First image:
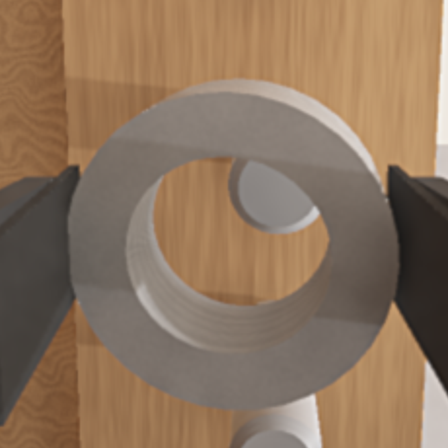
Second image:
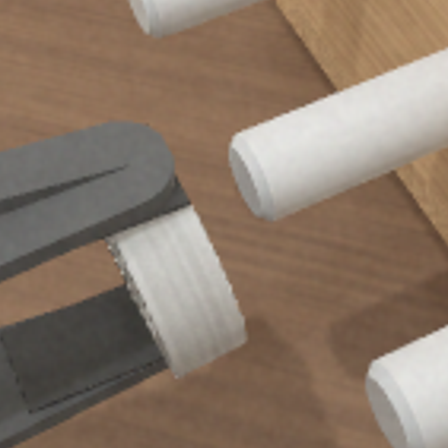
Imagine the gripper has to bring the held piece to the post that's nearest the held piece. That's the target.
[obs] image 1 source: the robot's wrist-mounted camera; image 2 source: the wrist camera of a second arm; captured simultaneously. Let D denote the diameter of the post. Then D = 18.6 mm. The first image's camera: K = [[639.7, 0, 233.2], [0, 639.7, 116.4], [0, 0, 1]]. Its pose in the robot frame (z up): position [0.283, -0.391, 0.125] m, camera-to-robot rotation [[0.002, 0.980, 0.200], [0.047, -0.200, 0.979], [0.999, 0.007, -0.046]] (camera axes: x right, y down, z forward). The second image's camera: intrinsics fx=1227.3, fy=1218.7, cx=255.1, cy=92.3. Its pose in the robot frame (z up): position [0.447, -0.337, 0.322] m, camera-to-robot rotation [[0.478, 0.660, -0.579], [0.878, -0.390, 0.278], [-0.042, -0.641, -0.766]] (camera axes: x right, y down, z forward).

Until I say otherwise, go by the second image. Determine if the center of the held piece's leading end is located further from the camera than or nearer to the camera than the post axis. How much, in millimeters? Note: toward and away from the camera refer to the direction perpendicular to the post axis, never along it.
4 mm further
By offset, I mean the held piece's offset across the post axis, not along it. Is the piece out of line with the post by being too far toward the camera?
No
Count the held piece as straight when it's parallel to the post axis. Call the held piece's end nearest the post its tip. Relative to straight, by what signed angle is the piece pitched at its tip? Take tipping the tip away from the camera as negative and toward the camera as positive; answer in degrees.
+4°
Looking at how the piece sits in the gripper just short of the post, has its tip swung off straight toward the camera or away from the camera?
Its tip has swung 4° toward the camera.
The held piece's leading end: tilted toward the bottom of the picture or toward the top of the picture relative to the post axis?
Up
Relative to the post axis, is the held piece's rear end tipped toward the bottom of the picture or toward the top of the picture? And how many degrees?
4° down
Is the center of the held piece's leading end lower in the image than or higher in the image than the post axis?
Lower
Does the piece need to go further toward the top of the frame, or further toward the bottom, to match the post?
Further toward the top
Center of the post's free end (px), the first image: (278, 188)
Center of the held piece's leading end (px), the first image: (240, 222)
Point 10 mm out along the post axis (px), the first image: (279, 204)
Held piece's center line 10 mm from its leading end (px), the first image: (231, 245)
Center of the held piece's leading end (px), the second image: (192, 234)
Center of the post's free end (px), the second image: (244, 181)
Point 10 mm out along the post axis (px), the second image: (197, 201)
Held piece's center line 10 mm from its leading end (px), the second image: (145, 257)
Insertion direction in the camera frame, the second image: [0.90, -0.36, 0.25]
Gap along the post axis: 13 mm
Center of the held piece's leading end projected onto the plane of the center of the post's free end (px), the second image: (251, 208)
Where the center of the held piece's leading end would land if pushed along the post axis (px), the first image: (242, 200)
